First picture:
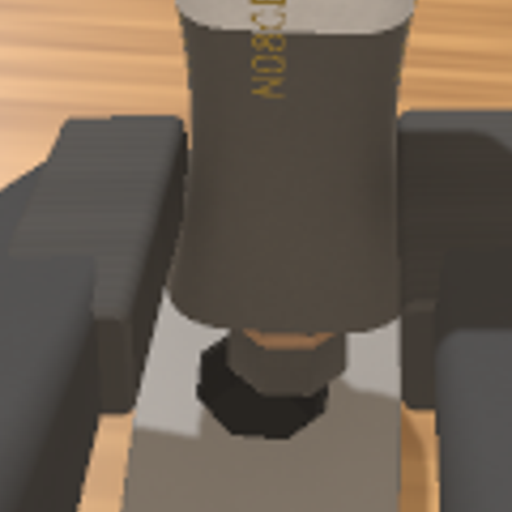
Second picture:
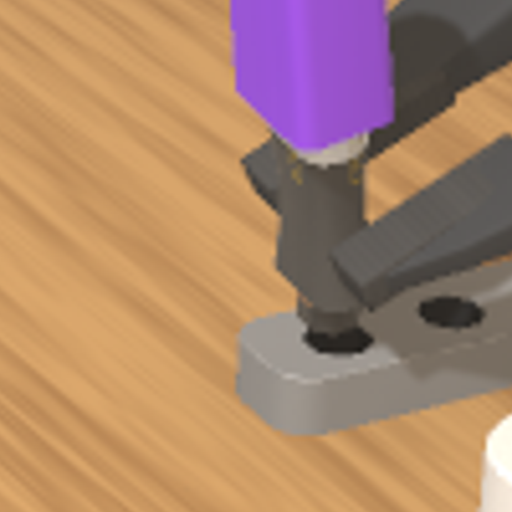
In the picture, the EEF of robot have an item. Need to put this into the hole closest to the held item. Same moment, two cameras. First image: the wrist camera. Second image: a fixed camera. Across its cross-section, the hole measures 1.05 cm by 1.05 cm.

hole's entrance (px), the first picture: (263, 381)
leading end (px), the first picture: (288, 354)
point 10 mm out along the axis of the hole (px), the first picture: (274, 311)
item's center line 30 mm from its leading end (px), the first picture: (294, 65)
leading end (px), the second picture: (331, 315)
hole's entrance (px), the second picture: (338, 338)
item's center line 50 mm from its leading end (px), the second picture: (312, 63)
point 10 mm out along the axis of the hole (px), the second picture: (341, 285)
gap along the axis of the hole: 3.5 mm
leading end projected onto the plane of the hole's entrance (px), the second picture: (329, 334)
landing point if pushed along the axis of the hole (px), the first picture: (284, 378)
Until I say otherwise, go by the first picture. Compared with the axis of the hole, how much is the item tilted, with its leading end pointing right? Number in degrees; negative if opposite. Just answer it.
6
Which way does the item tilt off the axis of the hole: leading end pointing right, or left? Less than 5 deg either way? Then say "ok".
right
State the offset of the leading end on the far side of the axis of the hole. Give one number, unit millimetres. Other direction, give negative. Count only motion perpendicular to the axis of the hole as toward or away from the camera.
0.6
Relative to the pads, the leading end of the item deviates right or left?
left
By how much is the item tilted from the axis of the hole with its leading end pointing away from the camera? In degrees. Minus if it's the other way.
-10
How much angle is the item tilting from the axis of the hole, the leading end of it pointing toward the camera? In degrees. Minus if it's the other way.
10
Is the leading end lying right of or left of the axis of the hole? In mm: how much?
right, 1.8 mm
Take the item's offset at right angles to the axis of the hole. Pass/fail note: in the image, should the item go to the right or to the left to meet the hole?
To the left
